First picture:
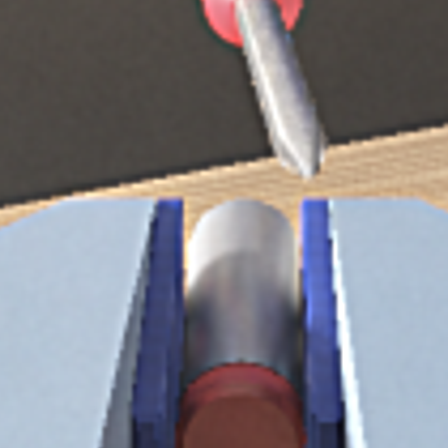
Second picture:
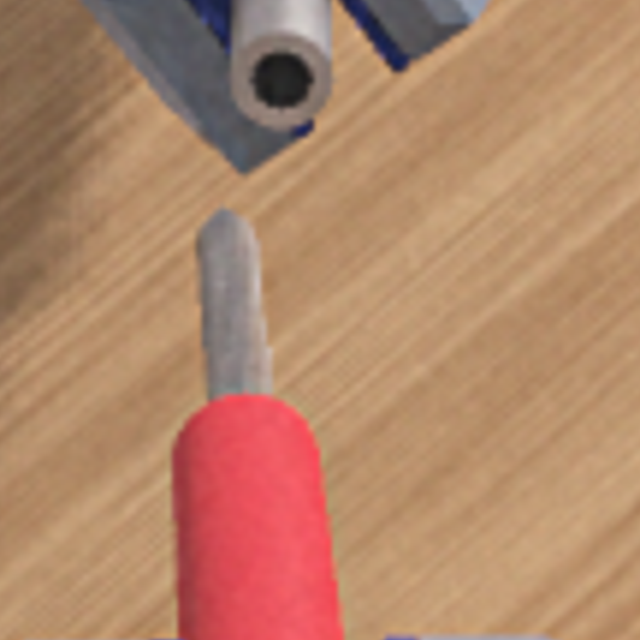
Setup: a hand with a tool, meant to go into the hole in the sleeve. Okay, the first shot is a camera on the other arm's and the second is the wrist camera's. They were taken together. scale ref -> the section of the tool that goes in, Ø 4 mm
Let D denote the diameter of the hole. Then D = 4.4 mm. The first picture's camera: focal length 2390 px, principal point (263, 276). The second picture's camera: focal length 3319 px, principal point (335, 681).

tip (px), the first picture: (311, 178)
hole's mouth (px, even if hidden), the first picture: (244, 250)
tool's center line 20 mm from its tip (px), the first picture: (280, 83)
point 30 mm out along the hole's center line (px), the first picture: (247, 119)
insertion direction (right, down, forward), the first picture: [0.00, 0.35, -0.94]
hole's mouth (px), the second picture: (281, 80)
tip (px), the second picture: (223, 210)
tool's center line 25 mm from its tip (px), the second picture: (236, 354)
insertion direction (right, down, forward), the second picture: [-0.02, -0.58, 0.82]
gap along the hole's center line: 0.015 m
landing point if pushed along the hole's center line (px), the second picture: (225, 114)
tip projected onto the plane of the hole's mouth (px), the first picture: (315, 247)

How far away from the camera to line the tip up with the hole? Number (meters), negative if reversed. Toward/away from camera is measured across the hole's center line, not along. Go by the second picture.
-0.003

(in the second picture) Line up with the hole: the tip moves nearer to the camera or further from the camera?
nearer

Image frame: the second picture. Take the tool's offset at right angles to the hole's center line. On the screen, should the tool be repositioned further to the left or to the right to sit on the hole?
It should be repositioned further to the right.

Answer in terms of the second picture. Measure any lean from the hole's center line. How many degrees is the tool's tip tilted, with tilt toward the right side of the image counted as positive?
-2°

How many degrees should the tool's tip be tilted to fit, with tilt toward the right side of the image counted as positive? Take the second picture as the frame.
2°

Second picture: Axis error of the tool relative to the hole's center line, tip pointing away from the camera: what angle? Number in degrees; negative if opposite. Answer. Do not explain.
7

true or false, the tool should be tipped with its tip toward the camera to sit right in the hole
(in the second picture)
true
